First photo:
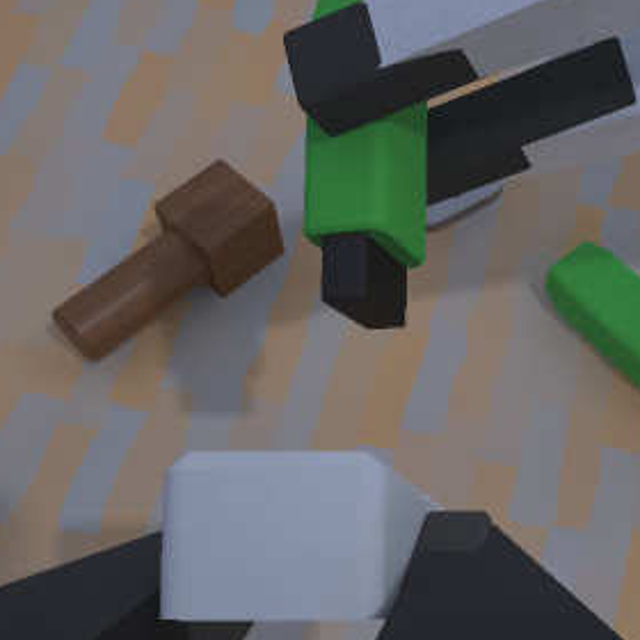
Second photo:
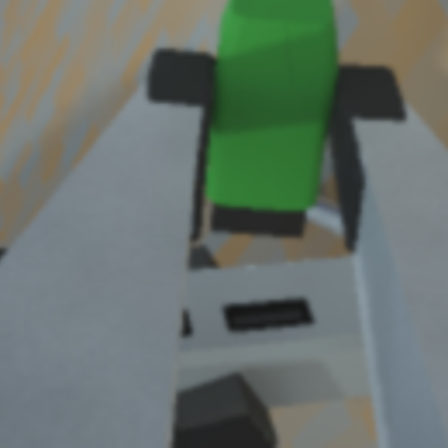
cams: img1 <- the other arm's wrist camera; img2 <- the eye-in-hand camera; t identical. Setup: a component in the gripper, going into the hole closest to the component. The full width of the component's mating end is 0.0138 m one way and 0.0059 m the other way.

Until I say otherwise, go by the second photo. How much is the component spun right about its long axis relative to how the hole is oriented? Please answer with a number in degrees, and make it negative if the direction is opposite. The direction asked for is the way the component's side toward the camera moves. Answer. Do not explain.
-13

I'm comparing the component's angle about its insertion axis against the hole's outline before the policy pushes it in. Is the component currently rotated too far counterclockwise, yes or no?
No.

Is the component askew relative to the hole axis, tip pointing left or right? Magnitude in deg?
0°

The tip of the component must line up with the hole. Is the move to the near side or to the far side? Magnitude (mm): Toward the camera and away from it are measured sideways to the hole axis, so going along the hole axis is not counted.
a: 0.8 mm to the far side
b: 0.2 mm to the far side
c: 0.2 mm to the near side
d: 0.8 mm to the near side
a

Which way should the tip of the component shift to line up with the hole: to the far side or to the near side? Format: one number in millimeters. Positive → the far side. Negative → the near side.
0.8

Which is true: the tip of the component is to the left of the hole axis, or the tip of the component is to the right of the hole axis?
Left

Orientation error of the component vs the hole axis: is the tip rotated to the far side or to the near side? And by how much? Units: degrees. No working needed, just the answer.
0°

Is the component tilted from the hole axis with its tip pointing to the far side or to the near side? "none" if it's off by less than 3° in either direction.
none

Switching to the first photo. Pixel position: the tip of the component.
(365, 315)

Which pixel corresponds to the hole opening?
(369, 488)

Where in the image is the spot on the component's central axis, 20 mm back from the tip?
(368, 165)

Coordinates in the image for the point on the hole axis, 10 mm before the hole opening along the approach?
(371, 412)

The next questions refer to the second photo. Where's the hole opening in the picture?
(268, 315)

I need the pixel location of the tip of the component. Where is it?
(256, 223)

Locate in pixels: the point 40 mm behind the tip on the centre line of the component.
(282, 9)

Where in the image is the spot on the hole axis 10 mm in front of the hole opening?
(273, 275)

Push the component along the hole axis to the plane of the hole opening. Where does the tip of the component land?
(246, 315)

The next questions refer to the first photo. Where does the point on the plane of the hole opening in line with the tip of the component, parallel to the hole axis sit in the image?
(362, 485)
